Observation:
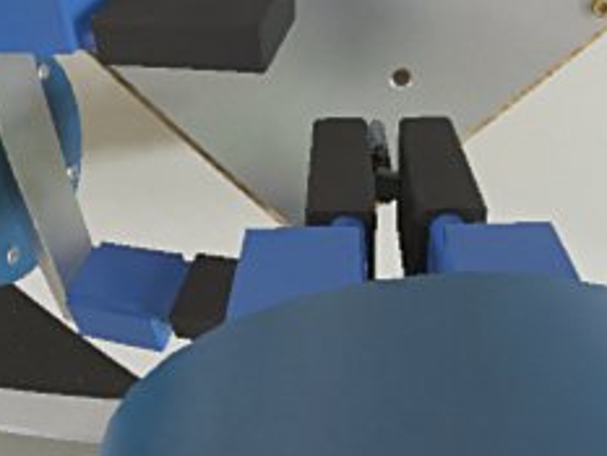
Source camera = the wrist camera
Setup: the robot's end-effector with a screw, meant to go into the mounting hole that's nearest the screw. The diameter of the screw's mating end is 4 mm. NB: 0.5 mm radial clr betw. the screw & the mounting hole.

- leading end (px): (376, 127)
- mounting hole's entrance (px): (401, 78)
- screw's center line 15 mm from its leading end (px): (380, 156)
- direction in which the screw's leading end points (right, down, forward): [-0.01, -0.46, 0.89]
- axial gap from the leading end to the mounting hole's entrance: 27.6 mm
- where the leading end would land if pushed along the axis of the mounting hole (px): (368, 82)
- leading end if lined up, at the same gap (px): (415, 123)

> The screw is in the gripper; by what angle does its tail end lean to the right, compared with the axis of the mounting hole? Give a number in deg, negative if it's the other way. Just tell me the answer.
-1
